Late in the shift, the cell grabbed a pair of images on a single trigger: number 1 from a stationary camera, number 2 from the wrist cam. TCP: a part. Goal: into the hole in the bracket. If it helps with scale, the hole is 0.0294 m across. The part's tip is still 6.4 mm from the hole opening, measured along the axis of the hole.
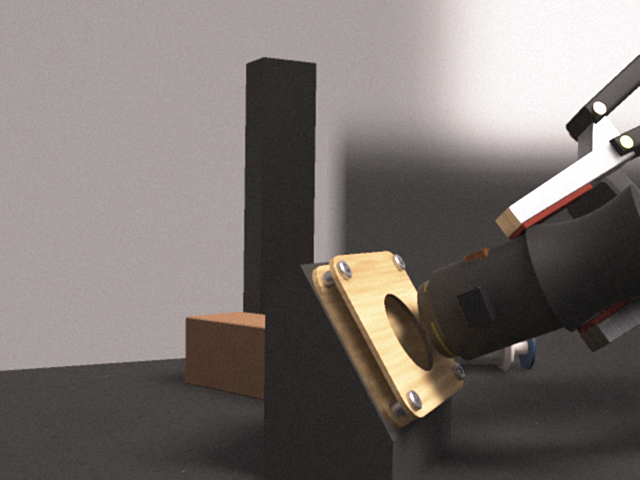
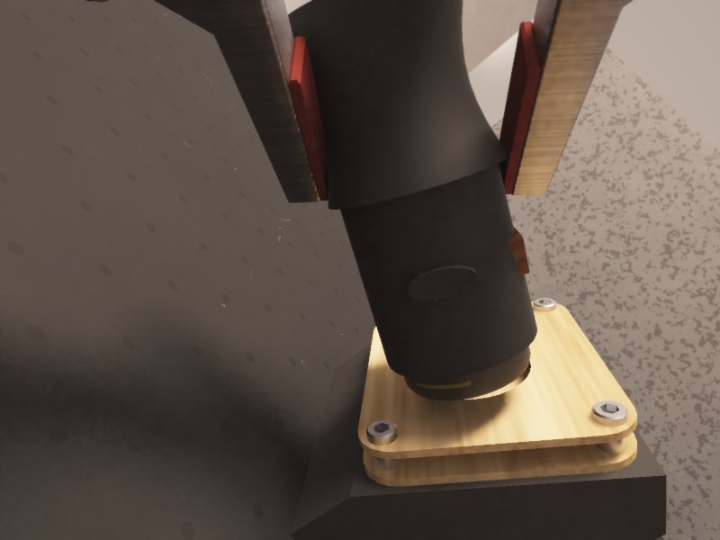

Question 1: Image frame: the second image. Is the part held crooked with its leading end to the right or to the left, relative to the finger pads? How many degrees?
14° right
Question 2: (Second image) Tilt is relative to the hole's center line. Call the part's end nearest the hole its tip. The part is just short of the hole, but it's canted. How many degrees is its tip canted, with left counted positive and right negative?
-8°
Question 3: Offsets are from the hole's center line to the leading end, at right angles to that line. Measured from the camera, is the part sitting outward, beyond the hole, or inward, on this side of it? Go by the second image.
Inward
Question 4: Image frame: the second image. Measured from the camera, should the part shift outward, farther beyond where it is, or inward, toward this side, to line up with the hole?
Outward
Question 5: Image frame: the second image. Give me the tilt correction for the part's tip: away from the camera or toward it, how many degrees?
Away from the camera, 3°
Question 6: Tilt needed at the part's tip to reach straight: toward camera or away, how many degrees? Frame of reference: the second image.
Away, 3°
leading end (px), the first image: (435, 321)
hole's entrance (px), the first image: (409, 331)
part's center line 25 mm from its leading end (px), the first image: (501, 296)
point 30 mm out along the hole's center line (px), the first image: (485, 289)
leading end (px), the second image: (467, 368)
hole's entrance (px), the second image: (468, 366)
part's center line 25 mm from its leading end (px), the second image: (438, 262)
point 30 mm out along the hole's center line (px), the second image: (455, 250)
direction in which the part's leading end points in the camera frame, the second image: [0.29, 0.93, 0.22]
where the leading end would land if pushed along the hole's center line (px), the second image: (470, 393)
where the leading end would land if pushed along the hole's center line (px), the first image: (420, 329)
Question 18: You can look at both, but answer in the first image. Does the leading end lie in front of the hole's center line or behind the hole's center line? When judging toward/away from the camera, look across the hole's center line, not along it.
behind
